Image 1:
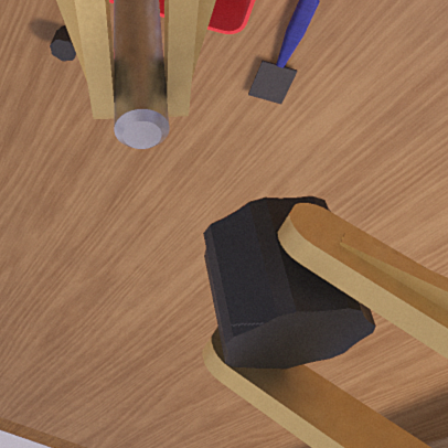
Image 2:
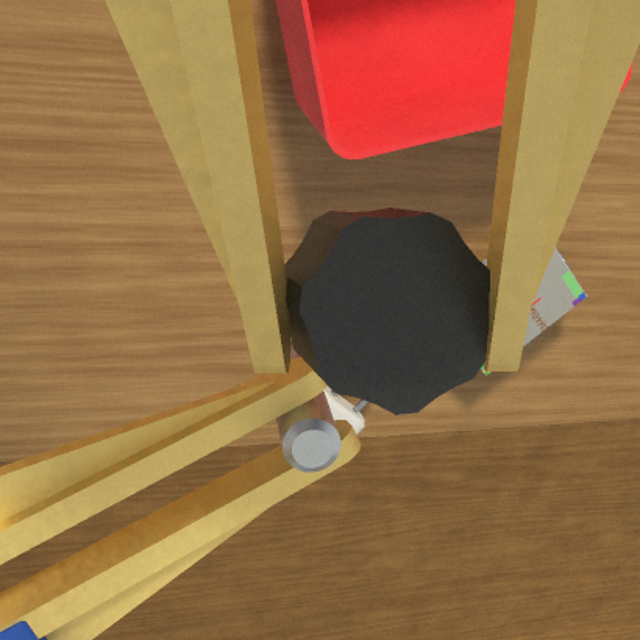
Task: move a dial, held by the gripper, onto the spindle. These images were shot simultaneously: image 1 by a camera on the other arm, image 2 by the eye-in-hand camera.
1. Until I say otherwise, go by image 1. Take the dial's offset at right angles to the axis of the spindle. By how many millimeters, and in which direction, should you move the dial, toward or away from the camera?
18.2 mm toward the camera
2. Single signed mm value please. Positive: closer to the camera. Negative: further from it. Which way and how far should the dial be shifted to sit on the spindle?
18.2
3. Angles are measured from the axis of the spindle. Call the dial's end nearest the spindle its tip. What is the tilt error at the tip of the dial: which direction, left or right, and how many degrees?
Left, 4°
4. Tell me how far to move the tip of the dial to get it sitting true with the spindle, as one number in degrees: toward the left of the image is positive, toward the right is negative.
-4°
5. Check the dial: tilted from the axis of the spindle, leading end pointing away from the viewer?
no
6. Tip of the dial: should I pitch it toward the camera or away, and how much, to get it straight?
Away, 7°
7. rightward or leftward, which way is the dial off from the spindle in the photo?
rightward
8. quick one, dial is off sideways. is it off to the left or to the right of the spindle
to the right
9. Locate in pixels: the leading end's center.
(269, 233)
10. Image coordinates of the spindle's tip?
(142, 135)
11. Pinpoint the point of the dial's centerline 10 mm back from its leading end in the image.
(283, 287)
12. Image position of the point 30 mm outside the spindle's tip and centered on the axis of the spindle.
(149, 301)
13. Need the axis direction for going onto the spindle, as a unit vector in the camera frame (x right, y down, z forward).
[-0.05, -0.74, 0.67]
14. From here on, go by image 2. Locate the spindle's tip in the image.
(312, 449)
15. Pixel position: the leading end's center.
(364, 295)
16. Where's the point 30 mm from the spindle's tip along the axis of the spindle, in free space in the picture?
(338, 546)
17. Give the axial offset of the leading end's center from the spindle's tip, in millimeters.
8.2 mm
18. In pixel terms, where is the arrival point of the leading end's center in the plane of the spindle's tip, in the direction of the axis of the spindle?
(355, 280)
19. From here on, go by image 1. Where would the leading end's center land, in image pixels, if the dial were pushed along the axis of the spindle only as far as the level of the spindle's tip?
(261, 195)
